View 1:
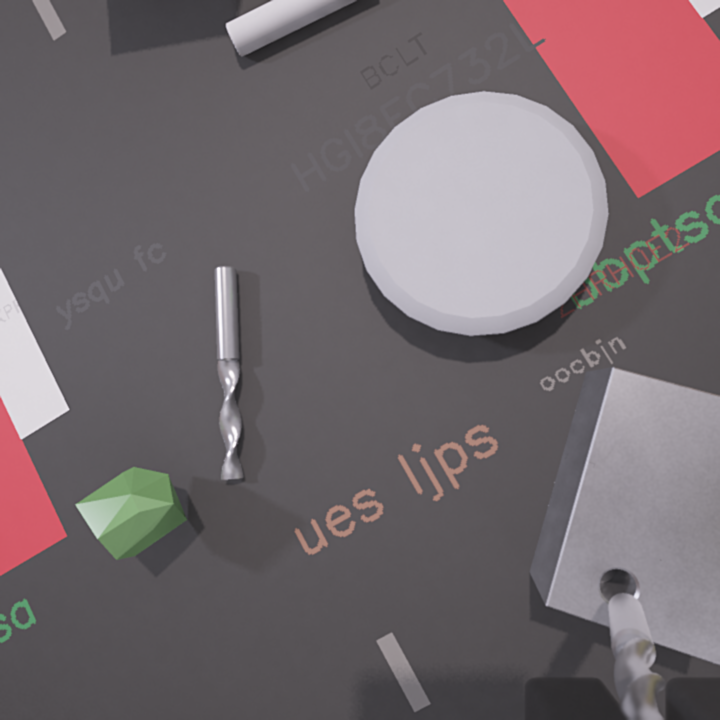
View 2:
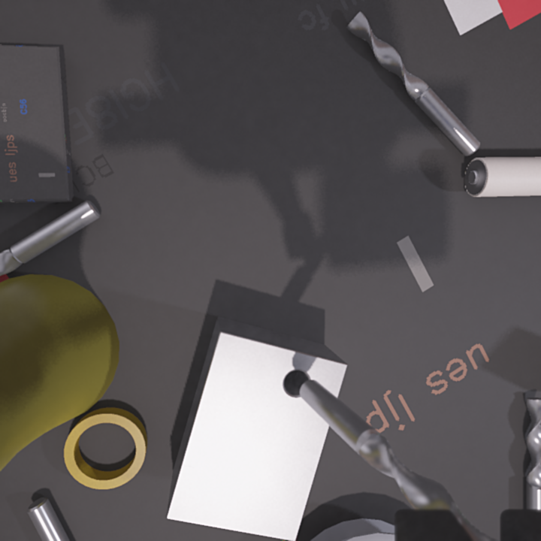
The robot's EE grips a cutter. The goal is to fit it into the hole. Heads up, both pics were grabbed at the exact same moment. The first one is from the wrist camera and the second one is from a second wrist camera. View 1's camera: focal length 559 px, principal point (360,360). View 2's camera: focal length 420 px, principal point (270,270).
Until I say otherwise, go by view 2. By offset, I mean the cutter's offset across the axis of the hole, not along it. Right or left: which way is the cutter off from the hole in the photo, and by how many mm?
Right, 1.5 mm
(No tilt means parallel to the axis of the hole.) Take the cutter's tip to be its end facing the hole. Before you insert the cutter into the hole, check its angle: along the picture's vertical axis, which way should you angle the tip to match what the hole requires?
Down
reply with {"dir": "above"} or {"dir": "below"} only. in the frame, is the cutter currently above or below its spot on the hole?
{"dir": "above"}
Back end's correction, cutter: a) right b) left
b
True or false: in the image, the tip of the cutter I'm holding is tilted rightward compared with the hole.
False
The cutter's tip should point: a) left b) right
b
